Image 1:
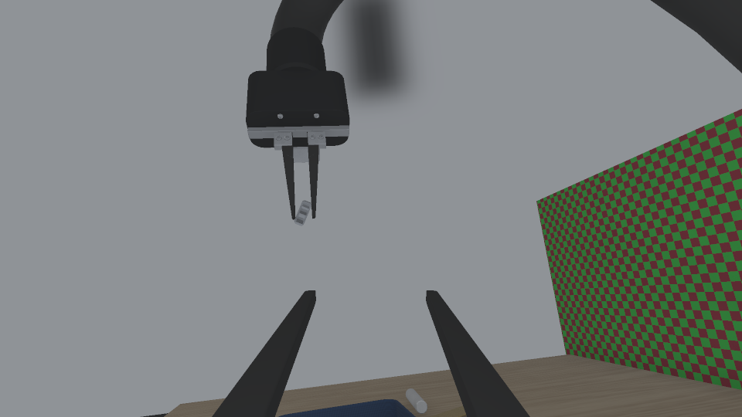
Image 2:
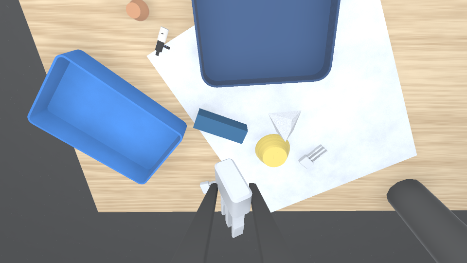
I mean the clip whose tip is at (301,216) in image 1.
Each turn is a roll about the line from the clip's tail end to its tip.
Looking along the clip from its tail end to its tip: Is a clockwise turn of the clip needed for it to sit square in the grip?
Yes
